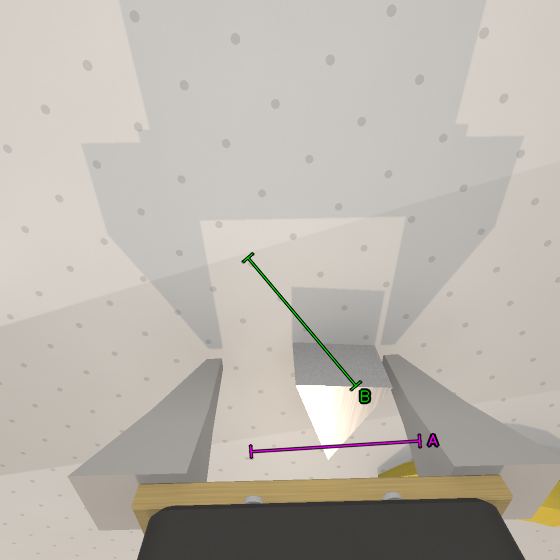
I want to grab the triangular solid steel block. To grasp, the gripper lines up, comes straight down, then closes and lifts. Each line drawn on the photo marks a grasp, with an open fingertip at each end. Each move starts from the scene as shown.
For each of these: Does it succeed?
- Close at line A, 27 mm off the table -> No
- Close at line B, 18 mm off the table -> No
